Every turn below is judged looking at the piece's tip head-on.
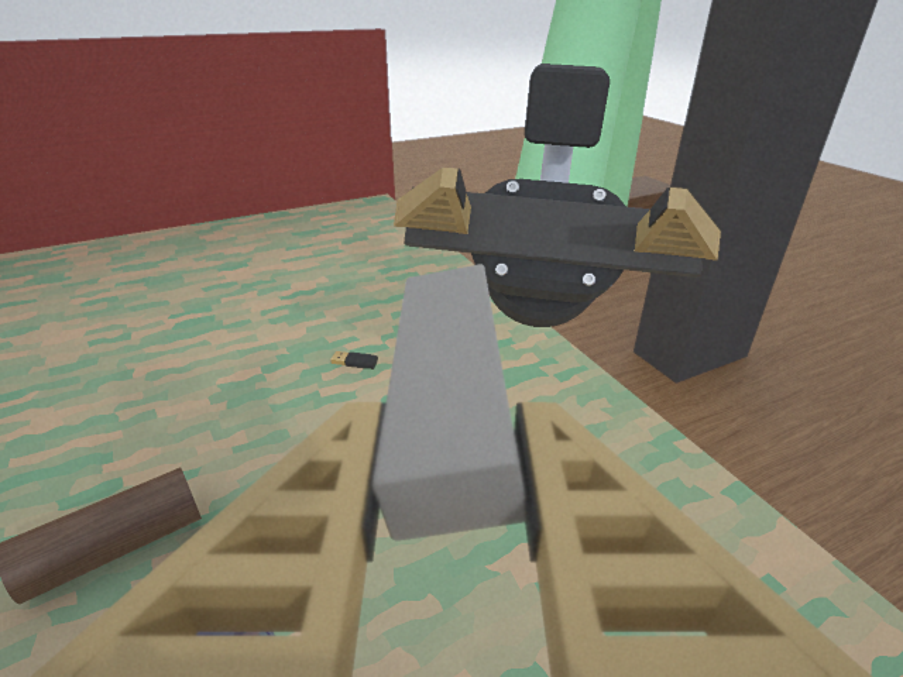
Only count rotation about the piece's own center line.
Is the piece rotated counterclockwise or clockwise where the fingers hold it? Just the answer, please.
Clockwise
